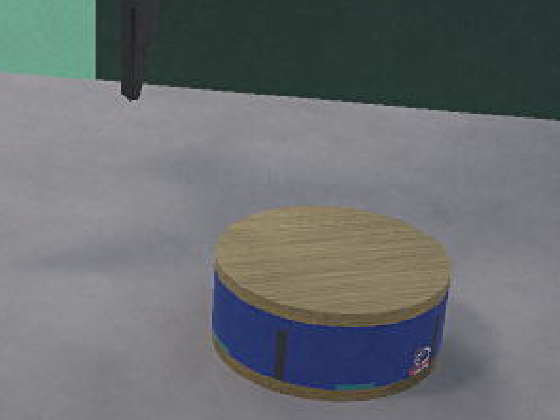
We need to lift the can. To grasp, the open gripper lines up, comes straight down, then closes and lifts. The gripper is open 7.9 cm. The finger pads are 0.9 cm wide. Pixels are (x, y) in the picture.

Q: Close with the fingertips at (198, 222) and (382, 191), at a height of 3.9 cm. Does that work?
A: No
